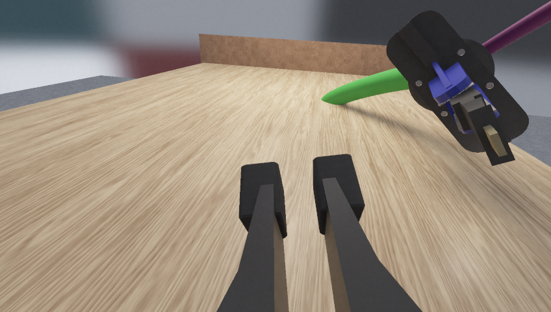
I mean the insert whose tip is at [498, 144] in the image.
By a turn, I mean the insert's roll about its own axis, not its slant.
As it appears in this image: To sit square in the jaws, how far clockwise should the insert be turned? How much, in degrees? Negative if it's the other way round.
-13
